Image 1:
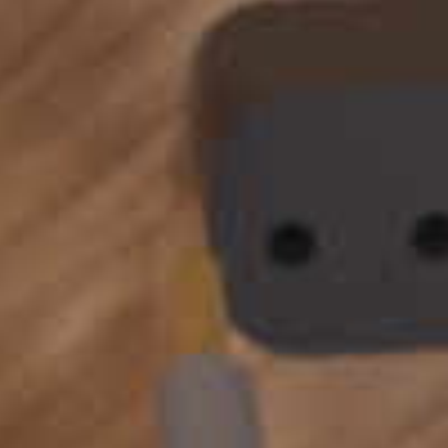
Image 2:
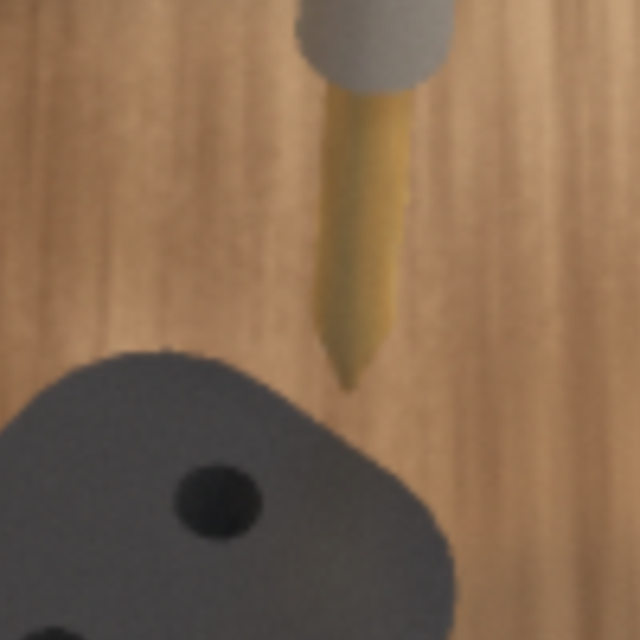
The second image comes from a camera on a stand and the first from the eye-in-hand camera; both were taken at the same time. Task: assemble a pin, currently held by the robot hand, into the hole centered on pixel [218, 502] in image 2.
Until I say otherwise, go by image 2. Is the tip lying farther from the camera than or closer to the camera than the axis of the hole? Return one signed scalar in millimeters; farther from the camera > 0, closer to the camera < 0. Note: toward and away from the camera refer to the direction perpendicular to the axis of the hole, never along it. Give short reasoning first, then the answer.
Image 2: tip at (347, 389), hole at (218, 502)
Image 1: tip at (193, 244), hole at (291, 245)
Let g be the gap along the axis, d the offset away from image 2's camera, and s the offset to the right in image 2
s ≈ 7.6 mm
In image 2 it looks 7.9 mm out along the axis: 0.55 g + 0.83 d - 0.01 s = 7.9
In image 1 it looks -10.5 mm across the axis (right is positive): -0.93 d - 0.37 s = -10.5
Solving: g = 2.0 mm, d = 8.3 mm
Final answer: +8.3
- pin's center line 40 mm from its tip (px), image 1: (208, 416)
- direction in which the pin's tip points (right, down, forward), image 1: [0.03, -0.38, 0.93]
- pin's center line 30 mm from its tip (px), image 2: (369, 96)
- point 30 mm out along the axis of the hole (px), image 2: (240, 228)
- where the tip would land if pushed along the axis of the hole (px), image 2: (345, 407)
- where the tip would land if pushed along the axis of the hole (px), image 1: (192, 238)
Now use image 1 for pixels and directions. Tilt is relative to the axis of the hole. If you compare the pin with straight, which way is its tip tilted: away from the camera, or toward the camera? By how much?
Toward the camera, 2 degrees
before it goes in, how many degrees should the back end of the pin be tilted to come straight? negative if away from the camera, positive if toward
+2°
